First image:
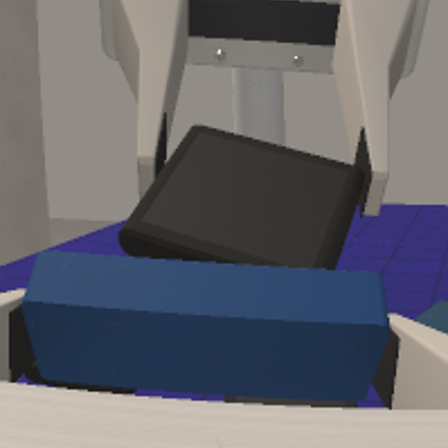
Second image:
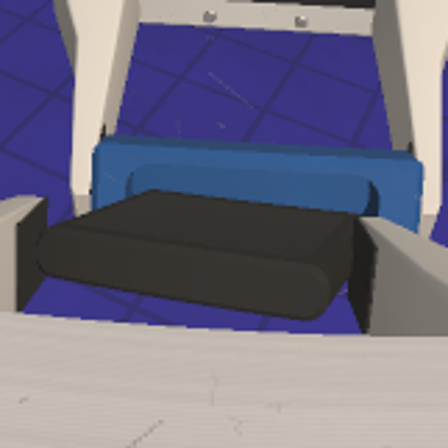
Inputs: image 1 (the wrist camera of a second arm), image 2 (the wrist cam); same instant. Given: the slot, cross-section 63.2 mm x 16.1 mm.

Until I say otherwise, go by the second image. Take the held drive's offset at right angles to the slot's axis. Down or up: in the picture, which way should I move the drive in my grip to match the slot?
up

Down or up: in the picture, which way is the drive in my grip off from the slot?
down
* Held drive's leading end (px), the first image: (215, 273)
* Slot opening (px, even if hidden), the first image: (213, 290)
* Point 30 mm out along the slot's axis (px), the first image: (219, 208)
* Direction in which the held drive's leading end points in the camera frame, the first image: [-0.36, 0.64, -0.68]
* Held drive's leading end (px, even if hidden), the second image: (252, 222)
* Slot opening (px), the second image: (252, 201)
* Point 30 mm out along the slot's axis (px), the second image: (256, 232)
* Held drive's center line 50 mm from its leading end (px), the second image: (174, 272)
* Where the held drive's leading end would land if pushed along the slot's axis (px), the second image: (251, 213)
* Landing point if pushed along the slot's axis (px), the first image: (213, 298)

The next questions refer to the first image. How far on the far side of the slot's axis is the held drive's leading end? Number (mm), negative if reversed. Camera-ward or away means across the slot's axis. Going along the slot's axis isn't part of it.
+3

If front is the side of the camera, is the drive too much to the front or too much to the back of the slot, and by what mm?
Too much to the back, 3 mm.
